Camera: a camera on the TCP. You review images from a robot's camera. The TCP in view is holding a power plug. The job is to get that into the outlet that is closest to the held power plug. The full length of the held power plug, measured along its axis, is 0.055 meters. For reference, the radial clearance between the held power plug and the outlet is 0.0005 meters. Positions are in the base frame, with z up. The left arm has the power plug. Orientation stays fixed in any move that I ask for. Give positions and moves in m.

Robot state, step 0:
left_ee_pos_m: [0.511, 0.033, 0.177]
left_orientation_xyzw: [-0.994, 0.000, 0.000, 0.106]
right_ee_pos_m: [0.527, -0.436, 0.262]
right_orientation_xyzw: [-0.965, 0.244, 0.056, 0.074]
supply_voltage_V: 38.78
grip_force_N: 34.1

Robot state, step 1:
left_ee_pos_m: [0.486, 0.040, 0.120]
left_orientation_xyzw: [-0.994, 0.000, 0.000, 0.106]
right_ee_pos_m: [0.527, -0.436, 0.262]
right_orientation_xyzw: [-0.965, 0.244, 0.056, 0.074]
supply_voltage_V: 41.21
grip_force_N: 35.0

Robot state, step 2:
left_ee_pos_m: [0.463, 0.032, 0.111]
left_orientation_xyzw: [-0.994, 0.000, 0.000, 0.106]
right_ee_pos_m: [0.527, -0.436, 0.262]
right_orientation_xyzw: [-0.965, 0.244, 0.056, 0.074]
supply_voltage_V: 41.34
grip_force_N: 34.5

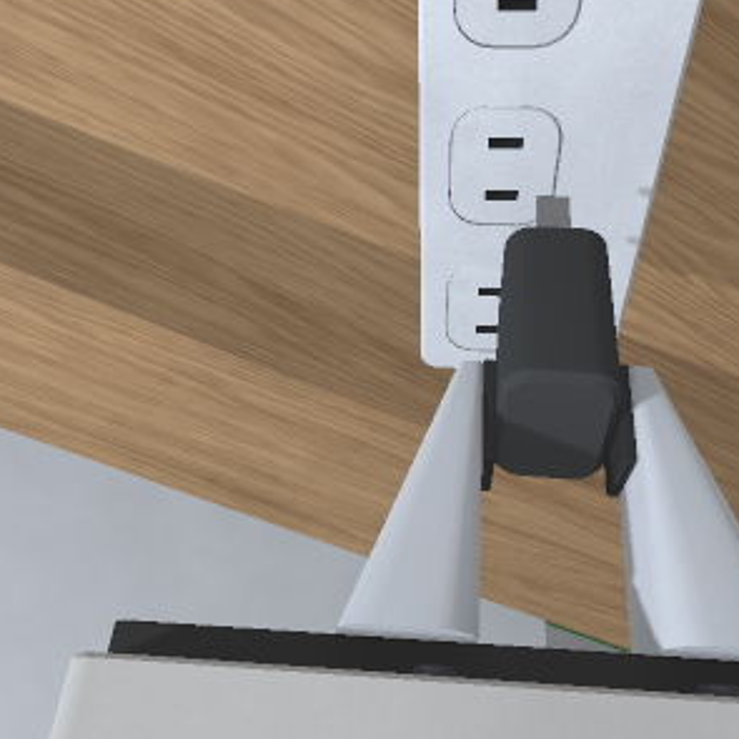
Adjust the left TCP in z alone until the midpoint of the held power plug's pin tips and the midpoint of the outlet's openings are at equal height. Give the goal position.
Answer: [0.463, 0.032, 0.095]
